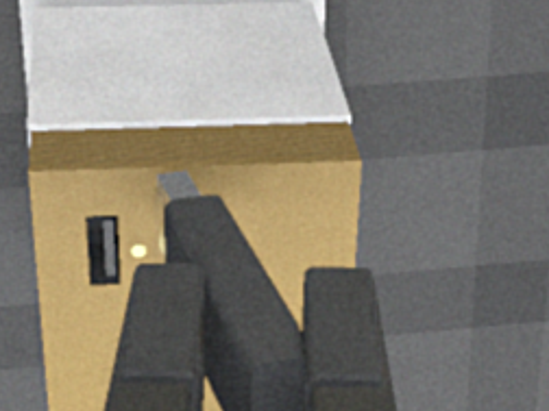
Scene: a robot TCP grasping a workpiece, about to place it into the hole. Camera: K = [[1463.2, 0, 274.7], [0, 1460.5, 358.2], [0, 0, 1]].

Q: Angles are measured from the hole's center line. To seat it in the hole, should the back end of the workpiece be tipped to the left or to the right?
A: left
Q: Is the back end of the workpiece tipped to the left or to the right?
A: right
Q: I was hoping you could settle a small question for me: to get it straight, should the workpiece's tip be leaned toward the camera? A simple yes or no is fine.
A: Yes
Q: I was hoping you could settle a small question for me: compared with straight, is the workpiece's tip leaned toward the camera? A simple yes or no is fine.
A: No
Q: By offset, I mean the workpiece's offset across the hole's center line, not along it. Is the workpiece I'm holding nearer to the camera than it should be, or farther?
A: It's nearer than it should be.
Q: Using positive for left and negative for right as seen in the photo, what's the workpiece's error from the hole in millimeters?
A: -11 mm
